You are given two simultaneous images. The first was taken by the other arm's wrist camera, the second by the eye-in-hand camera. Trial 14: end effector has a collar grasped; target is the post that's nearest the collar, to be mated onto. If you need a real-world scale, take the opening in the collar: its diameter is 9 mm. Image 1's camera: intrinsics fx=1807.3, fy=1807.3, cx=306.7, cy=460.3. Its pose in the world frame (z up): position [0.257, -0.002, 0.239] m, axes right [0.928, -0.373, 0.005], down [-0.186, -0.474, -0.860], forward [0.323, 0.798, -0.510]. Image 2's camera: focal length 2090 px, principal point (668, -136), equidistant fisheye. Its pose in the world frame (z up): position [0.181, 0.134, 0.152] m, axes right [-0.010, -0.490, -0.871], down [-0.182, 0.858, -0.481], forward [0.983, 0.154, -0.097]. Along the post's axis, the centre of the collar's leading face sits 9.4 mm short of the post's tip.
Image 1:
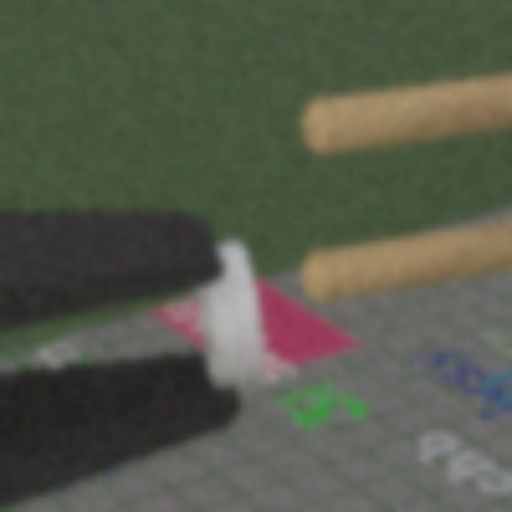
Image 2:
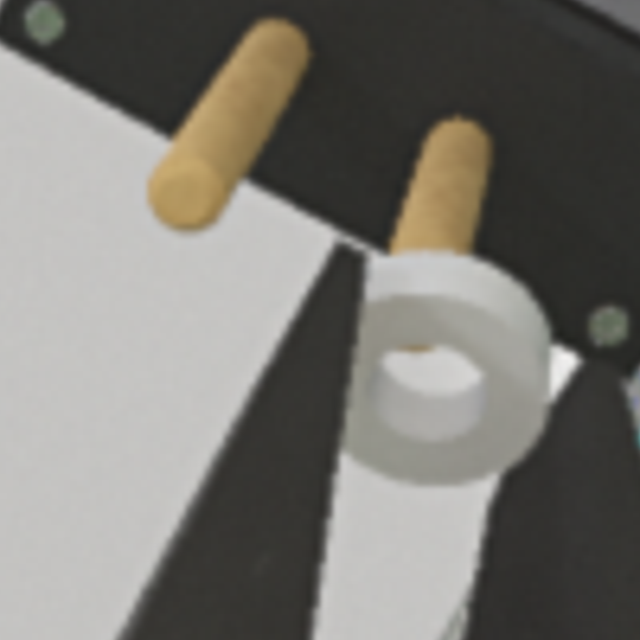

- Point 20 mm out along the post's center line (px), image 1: (166, 303)
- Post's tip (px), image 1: (308, 279)
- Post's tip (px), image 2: (411, 321)
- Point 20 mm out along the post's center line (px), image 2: (382, 427)
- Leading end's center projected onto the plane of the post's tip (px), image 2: (446, 302)
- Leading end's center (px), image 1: (251, 311)
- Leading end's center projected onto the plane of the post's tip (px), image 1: (317, 300)
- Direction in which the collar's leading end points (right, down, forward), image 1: [0.98, -0.17, 0.13]
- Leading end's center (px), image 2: (435, 347)
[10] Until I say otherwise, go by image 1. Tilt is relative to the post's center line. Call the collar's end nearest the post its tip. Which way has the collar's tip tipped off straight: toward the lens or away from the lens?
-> Toward the lens, by 11°.
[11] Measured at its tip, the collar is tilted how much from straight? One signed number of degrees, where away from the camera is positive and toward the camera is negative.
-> -11°
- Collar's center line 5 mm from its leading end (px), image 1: (213, 317)
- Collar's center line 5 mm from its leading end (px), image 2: (429, 385)
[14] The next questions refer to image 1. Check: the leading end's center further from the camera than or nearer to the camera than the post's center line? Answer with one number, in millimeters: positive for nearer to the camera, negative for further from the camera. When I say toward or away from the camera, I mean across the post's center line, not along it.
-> 2.0
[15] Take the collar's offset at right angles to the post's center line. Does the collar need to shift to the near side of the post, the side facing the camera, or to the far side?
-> far
